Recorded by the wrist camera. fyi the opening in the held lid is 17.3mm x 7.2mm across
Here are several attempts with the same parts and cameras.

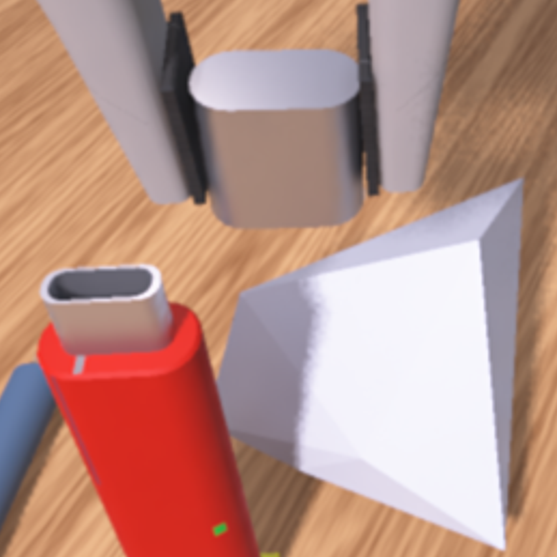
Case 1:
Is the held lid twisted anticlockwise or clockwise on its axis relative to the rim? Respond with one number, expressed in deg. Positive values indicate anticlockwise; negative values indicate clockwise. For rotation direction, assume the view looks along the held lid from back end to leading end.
0

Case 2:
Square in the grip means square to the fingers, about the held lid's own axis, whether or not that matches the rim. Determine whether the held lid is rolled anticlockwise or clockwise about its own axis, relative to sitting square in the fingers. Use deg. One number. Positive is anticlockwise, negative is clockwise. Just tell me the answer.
0

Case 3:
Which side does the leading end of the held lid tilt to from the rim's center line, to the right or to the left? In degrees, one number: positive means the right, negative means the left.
-1

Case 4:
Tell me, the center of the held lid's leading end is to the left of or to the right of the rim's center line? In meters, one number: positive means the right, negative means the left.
0.0272

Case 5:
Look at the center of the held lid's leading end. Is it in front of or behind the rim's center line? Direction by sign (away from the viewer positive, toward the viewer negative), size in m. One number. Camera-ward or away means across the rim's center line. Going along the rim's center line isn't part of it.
0.0022

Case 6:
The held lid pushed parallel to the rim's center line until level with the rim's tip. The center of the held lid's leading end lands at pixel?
(291, 225)

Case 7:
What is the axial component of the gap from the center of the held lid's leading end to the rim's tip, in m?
0.0053 m

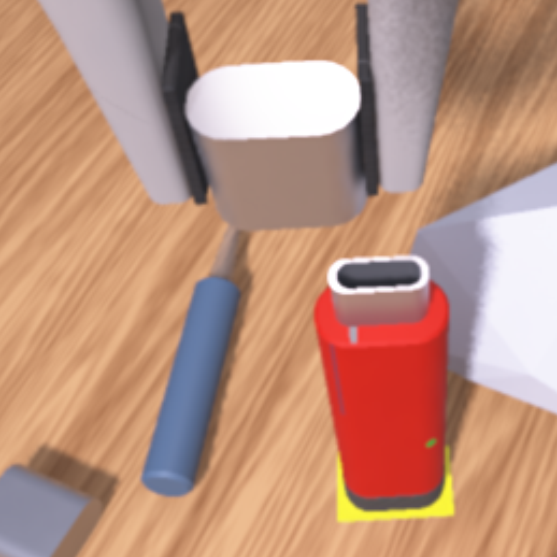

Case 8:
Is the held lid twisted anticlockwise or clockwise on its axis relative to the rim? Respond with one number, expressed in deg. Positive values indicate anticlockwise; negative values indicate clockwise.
0

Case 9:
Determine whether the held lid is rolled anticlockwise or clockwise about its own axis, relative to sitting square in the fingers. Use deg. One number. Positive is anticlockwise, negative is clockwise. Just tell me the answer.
0

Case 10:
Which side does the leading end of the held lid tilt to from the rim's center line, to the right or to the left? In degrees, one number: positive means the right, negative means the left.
0

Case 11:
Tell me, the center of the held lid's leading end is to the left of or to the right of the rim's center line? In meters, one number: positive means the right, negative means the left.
-0.0114

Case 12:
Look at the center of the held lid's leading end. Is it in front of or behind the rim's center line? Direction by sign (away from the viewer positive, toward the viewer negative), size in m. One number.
-0.0018

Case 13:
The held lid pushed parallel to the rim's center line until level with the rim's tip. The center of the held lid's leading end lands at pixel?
(310, 293)

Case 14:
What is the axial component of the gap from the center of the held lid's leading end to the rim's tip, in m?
0.0277 m

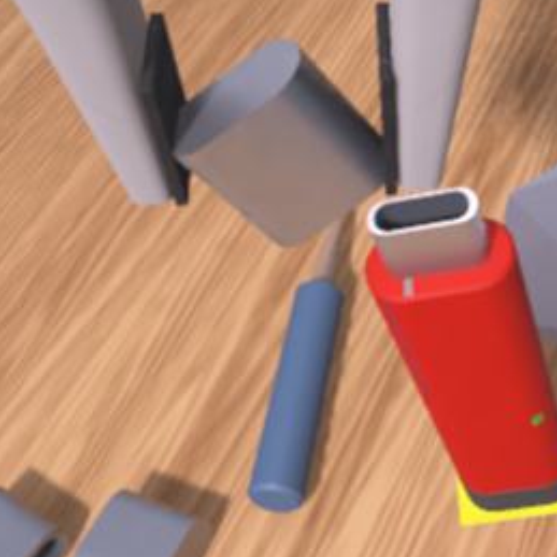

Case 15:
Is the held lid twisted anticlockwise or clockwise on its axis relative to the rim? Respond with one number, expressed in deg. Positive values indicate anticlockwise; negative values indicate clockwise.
16

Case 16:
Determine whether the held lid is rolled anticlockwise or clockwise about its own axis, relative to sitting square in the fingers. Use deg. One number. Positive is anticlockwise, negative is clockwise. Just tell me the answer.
15

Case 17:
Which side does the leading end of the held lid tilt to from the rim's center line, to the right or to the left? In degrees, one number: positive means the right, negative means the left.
17

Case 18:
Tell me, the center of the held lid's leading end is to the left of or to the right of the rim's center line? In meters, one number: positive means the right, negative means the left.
-0.0107

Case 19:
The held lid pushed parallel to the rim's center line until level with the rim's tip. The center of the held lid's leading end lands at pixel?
(347, 225)

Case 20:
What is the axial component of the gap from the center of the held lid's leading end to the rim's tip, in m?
0.0078 m

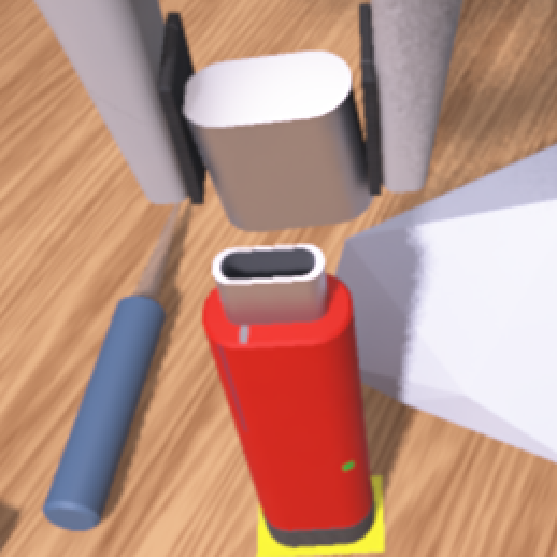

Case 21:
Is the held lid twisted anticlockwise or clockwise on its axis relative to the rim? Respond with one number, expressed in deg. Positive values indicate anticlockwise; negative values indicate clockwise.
0

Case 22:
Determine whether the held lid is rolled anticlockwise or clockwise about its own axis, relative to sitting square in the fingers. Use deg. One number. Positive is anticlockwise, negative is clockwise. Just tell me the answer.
0

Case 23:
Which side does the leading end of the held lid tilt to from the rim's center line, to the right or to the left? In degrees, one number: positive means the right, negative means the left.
6

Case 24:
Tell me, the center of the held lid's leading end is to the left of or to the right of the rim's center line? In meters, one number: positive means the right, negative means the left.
0.0062

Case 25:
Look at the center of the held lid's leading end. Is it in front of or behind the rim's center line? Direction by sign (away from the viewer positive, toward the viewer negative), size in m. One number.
0.0018

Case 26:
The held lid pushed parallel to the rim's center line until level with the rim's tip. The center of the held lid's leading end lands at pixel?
(307, 246)

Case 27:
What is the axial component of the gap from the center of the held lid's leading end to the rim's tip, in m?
0.0119 m

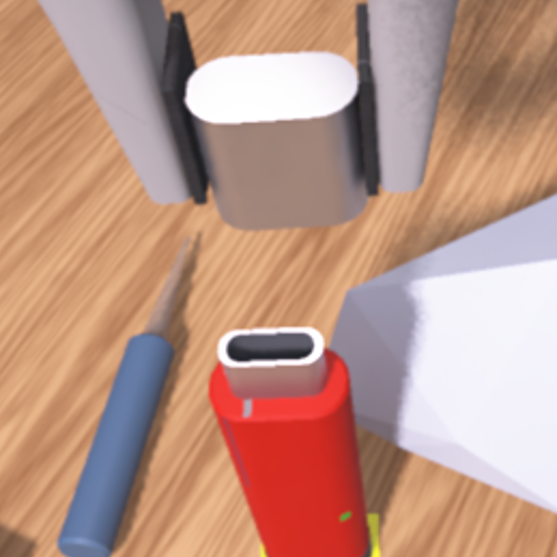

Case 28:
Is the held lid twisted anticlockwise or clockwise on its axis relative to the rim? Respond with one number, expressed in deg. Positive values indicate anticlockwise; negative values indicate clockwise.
1

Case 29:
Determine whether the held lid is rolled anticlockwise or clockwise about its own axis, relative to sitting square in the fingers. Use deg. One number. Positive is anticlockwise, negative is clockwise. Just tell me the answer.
0

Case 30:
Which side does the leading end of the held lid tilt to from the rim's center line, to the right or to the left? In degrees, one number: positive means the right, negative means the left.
1

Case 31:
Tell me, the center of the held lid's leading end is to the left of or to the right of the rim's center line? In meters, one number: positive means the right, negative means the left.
0.0076

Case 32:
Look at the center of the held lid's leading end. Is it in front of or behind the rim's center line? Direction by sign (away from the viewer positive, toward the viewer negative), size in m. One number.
0.0058

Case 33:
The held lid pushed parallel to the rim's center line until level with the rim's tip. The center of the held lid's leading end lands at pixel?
(311, 305)

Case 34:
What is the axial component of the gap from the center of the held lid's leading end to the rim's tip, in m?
0.0291 m

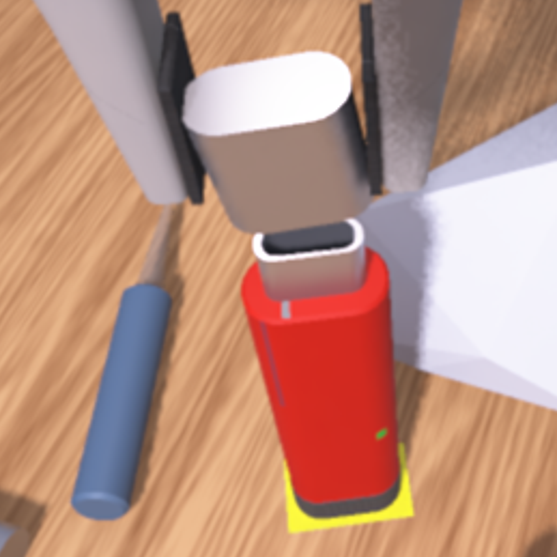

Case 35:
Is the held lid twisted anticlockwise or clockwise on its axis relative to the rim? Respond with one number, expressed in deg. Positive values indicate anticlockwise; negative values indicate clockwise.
-1

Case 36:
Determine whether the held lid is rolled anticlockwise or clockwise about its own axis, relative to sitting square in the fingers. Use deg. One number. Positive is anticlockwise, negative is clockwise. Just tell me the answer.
3

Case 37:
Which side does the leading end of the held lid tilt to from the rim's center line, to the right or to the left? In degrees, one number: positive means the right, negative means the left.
6

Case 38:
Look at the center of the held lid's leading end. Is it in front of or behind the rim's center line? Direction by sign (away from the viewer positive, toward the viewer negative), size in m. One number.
-0.0004

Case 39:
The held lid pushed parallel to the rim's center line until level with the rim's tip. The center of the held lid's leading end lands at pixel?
(308, 240)

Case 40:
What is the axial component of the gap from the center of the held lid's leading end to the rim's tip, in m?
0.0111 m

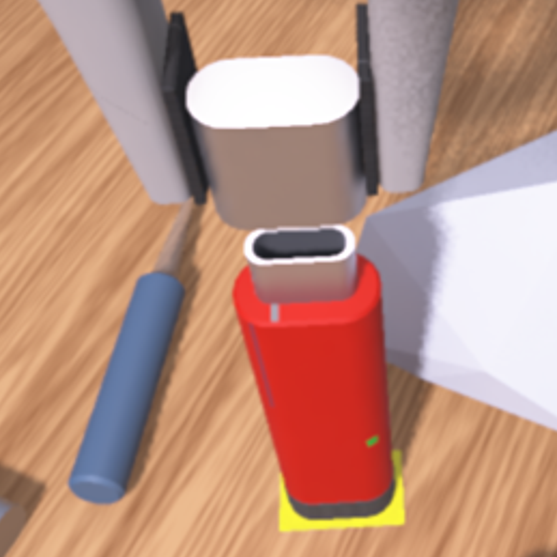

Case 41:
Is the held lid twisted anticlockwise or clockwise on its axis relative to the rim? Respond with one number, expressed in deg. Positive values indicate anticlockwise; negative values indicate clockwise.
0

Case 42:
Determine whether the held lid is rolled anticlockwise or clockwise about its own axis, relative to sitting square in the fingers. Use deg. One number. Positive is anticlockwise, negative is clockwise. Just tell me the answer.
0

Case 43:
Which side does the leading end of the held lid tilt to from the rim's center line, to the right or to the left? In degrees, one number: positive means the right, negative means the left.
0

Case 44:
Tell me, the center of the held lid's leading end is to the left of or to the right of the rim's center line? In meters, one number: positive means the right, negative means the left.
0.0000

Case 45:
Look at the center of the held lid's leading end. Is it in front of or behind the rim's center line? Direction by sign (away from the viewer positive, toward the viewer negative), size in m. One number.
0.0000

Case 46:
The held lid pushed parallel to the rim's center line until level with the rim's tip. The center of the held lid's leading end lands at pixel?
(299, 244)

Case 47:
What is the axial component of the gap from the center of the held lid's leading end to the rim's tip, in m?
0.0118 m

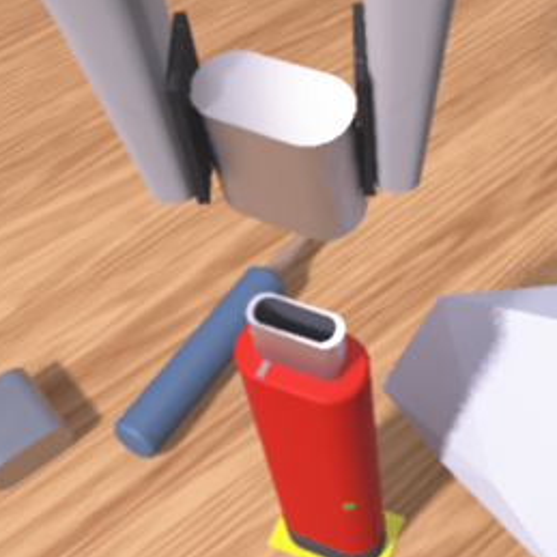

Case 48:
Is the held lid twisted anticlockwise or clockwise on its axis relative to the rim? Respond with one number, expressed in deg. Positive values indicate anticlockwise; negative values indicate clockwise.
-2

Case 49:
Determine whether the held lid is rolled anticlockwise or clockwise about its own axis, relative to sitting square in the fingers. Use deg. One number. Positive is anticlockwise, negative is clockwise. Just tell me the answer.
-26

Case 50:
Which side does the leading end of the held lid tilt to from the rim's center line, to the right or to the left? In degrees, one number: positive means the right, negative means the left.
2

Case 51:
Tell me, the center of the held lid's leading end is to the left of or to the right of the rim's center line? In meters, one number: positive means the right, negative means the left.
0.0032

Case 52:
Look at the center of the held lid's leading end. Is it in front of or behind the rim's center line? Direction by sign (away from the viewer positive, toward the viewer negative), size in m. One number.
0.0033

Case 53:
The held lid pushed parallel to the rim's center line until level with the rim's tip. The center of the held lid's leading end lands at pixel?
(311, 298)

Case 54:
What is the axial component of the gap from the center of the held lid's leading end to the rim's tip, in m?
0.0277 m
